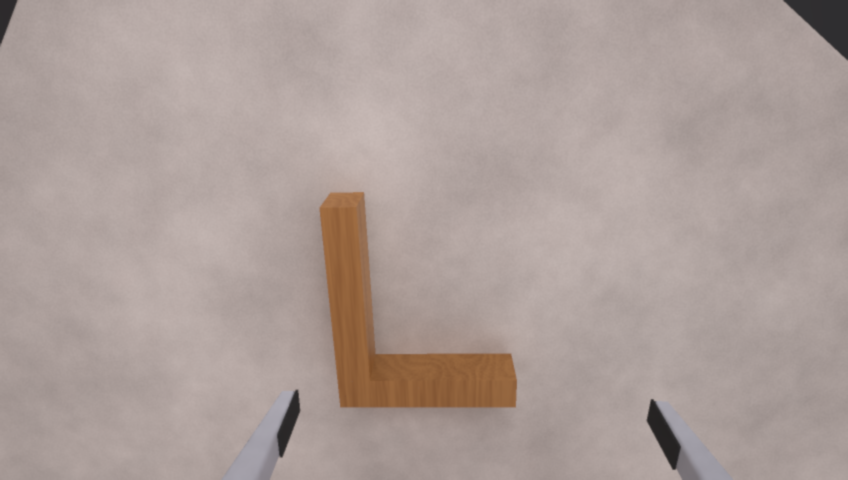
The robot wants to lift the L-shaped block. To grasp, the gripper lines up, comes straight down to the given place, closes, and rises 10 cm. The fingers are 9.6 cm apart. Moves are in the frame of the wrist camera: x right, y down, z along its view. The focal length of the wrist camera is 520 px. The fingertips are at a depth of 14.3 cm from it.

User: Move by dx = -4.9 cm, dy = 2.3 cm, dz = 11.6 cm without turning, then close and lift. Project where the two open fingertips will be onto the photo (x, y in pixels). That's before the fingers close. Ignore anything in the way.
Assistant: (257, 373) and (449, 379)

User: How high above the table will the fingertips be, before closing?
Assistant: 1.0 cm

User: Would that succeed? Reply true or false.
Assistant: false

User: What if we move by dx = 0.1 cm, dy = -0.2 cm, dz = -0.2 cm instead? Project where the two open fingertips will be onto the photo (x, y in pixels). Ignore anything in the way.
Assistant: (302, 394) and (656, 404)

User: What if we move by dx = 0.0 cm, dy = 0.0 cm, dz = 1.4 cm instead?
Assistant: (310, 385) and (628, 394)

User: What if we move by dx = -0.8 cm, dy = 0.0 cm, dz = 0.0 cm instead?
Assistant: (270, 400) and (618, 409)

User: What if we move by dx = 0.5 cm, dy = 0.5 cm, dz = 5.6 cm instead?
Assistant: (346, 368) and (597, 375)
